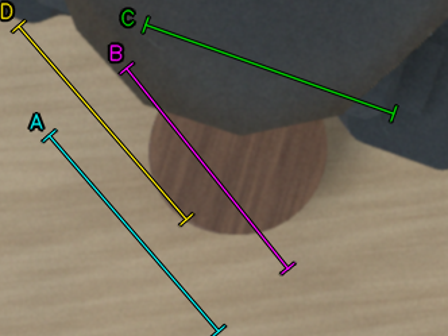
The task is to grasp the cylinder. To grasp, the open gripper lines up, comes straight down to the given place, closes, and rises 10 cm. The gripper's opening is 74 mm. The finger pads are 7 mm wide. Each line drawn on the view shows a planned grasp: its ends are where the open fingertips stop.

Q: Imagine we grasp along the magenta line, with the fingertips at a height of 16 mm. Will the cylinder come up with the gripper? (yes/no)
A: yes
